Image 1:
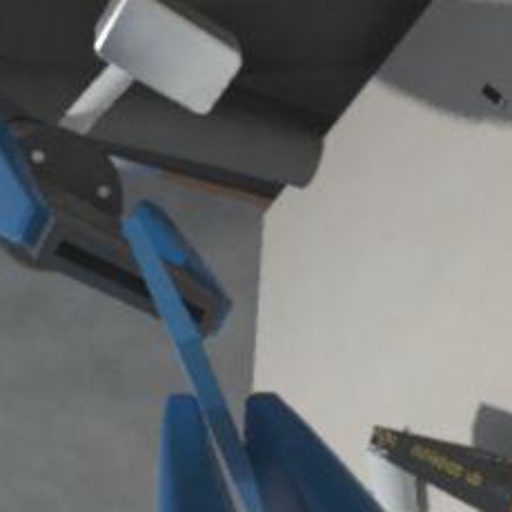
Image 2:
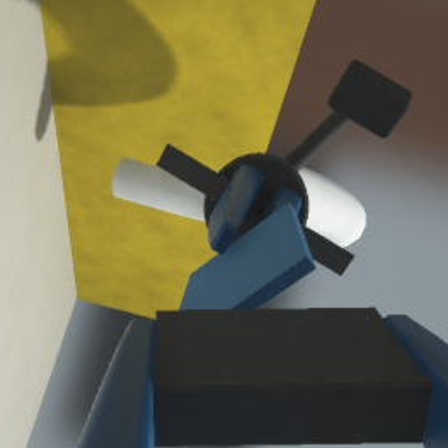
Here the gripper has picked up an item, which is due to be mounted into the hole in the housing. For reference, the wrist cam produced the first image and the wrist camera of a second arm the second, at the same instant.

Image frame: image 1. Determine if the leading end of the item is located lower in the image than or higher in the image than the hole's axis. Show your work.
Tip at (163, 299), hole at (133, 283)
Gap along the axis ≈ 10.3 mm
Pushed straight in, it lands at (153, 290)
Its miss has a component of 8.7 px down in the image
Scale that way ≈ 3.1 px/mm
Offset = 8.7 / 3.1 = 2.8 mm
Answer: lower
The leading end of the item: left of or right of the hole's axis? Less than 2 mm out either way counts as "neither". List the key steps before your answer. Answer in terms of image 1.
Tip at (163, 299), hole at (133, 283)
Gap along the axis ≈ 10.3 mm
Pushed straight in, it lands at (153, 290)
Its miss has a component of 19.8 px right
Scale that way ≈ 3.06 px/mm
Offset = 19.8 / 3.06 = 6.5 mm
Answer: right
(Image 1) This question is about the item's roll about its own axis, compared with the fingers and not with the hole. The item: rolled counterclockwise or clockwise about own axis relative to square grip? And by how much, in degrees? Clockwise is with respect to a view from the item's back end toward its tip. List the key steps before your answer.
Across its tip, its midline runs from (155, 302) to (170, 296)
Square in the fingers, that would run from (155, 299) to (171, 299)
So it's rolled about 23° counterclockwise
Answer: counterclockwise, 23 degrees
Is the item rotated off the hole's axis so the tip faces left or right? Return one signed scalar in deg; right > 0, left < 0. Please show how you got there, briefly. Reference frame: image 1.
Tip at (163, 299)
50 mm back along its center line: (191, 361)
If it were straight, that would be at (221, 353)
The difference has a component of 28.8 px left
At about 3.75 px/mm, that's 28.8 / 3.75 = 7.7 mm
Its back end leans asin(7.7 / 50) = 9° that way, so its tip points right
Answer: 9
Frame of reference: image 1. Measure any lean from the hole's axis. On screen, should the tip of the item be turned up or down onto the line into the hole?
down
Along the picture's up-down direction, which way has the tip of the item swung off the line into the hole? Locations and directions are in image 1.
Upward
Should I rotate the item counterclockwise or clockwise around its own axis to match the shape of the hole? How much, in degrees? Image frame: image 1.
counterclockwise, 38 degrees
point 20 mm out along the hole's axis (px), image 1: (151, 300)
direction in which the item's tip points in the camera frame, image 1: [-0.09, -0.44, 0.89]
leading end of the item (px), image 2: (237, 313)
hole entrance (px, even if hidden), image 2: (264, 330)
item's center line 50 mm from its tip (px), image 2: (239, 271)
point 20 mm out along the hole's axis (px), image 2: (256, 302)
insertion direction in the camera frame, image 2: [0.01, 0.45, -0.89]
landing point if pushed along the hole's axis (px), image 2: (240, 328)
